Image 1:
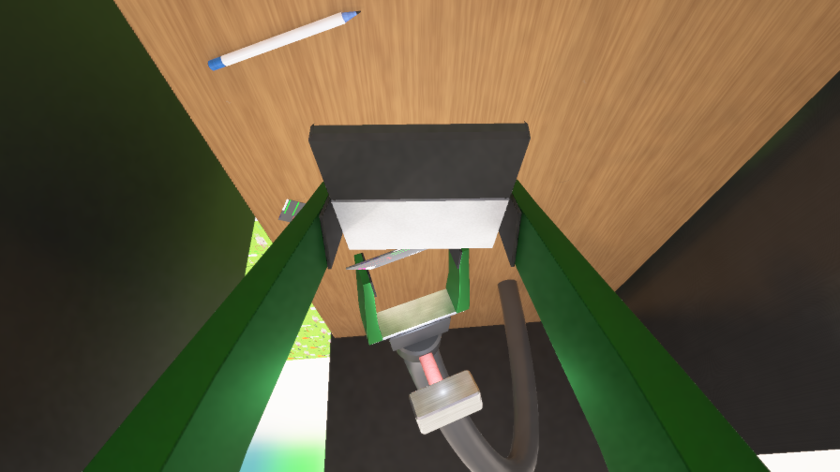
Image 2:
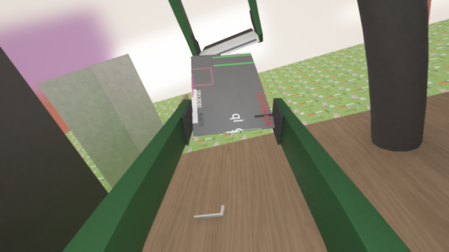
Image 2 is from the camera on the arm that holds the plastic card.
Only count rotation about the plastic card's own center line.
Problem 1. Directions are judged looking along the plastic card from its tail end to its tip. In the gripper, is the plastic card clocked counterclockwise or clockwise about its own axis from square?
clockwise
